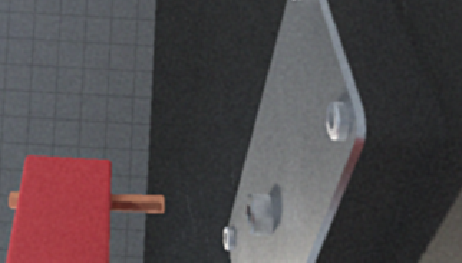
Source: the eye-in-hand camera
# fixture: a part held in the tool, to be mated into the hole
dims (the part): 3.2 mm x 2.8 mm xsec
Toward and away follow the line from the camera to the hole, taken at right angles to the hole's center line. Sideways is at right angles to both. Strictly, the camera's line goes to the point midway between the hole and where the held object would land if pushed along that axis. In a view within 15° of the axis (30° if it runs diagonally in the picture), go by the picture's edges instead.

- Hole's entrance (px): (248, 214)
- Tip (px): (163, 204)
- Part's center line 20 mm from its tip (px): (63, 201)
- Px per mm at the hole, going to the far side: 1.1
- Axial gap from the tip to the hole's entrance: 16.3 mm
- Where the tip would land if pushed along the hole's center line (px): (247, 209)
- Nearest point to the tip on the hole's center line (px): (163, 209)

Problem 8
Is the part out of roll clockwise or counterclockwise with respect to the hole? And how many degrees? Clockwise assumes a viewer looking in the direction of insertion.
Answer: Hard to tell from this view: somewhere between 13° clockwise and 24° counterclockwise. A closer look or another angle would help.

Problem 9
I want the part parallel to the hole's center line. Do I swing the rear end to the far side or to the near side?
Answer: Near side

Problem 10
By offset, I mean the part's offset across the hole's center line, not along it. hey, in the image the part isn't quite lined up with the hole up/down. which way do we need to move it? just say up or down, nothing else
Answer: down

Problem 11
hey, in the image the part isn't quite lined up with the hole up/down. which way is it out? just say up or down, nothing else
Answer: up
